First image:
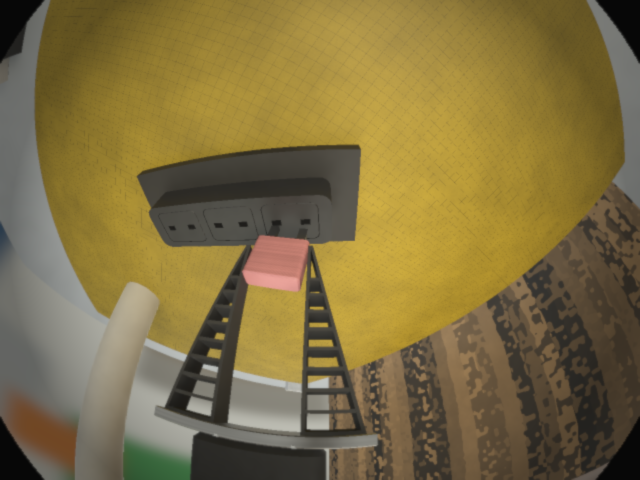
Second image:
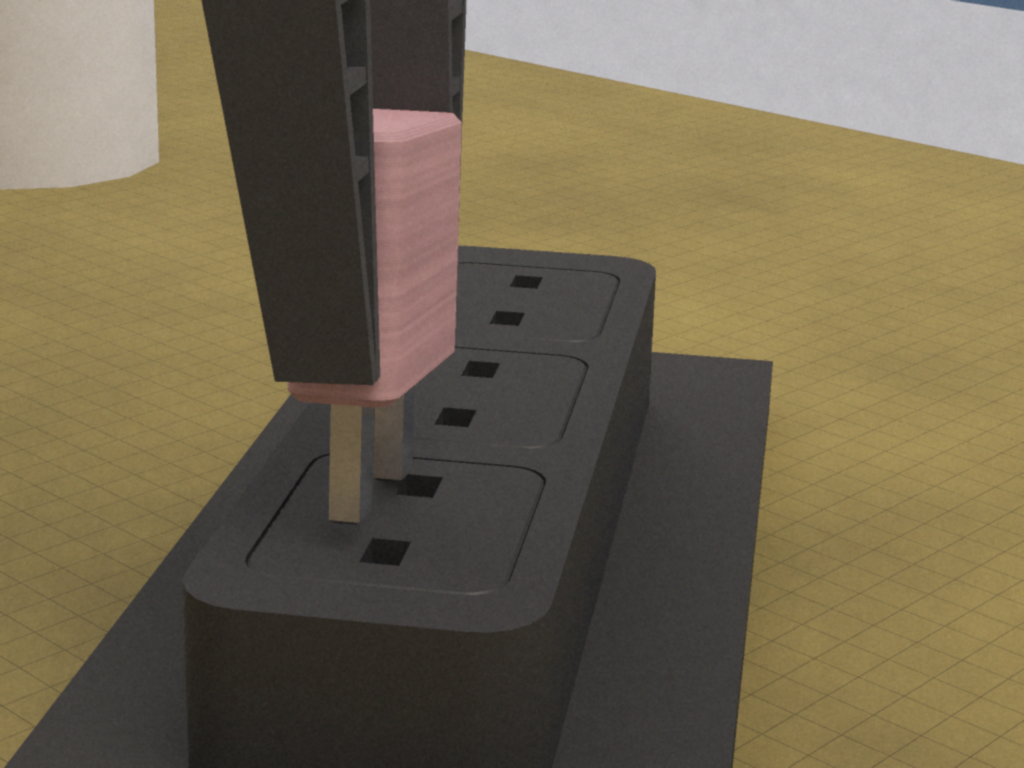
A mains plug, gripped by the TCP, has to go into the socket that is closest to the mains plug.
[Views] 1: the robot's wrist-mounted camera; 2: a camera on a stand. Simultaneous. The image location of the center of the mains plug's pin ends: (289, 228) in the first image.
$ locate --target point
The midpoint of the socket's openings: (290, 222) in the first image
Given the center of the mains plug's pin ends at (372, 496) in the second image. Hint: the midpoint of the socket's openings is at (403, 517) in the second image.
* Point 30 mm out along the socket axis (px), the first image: (286, 251)

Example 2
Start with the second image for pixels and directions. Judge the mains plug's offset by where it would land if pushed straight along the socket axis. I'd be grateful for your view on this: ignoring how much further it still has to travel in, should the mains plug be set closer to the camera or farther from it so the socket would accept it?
closer

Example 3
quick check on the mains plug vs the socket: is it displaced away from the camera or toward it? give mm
away from the camera, 2.1 mm
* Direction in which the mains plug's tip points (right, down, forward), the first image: [0.15, -0.68, 0.71]
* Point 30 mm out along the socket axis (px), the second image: (405, 303)

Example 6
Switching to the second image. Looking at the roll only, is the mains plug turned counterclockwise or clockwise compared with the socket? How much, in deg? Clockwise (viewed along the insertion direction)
Clockwise, 2.2 deg
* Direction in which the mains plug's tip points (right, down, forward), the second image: [-0.04, 0.98, 0.21]
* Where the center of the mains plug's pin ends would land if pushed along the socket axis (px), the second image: (372, 511)
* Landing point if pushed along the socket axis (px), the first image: (290, 227)
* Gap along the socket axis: 2.1 mm

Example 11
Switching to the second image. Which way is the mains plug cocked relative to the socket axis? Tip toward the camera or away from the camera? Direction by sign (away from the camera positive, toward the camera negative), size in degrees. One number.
-8.0
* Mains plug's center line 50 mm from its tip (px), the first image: (270, 282)

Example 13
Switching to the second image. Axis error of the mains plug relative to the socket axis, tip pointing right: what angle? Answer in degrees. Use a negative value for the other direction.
-1.1

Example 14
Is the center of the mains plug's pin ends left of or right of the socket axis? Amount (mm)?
Left, 4.1 mm

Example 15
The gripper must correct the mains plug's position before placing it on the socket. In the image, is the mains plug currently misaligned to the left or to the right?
To the left
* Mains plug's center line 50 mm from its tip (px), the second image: (381, 121)

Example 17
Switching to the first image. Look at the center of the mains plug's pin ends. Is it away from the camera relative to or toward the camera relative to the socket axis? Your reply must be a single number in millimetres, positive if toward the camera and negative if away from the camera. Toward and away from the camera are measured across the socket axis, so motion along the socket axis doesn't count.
-4.6
